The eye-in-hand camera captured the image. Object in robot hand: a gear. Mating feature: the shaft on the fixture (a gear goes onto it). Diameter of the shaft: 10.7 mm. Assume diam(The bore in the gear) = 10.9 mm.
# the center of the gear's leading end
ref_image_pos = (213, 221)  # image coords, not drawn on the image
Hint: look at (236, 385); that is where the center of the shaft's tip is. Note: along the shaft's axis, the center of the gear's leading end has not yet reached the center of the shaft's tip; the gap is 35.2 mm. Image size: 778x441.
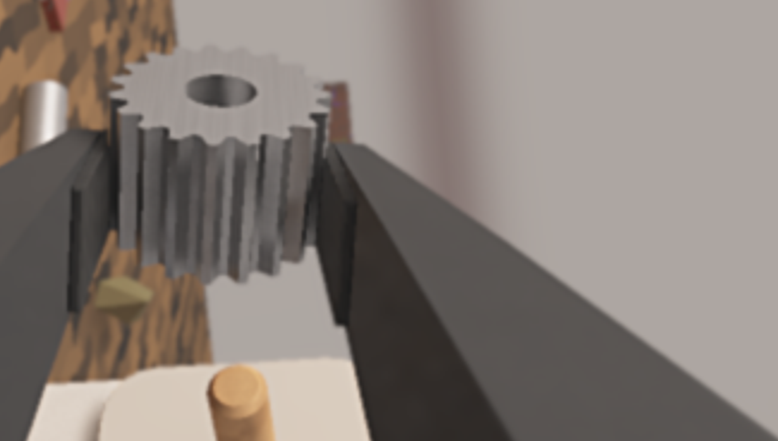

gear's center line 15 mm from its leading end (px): (217, 137)
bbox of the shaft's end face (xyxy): [213, 366, 258, 405]
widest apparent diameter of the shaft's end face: 45 px
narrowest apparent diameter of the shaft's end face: 38 px
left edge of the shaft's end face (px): (213, 390)
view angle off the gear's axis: 57 degrees
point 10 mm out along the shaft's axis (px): (229, 350)
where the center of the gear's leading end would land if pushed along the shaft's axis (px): (237, 359)
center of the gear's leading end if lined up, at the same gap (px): (210, 248)

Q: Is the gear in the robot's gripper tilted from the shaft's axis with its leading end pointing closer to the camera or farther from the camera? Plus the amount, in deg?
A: 13 degrees closer

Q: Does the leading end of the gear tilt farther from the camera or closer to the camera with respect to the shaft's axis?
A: closer

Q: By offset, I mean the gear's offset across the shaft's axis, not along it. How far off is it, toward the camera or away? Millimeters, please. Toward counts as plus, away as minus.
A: -5.4 mm

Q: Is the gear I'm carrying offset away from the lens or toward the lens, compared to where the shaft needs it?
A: It's offset away from the lens.

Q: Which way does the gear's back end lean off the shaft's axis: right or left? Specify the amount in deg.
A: 11 degrees right

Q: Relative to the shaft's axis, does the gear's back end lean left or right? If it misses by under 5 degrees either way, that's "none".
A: right
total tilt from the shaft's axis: 17 degrees
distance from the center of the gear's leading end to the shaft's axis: 5.5 mm
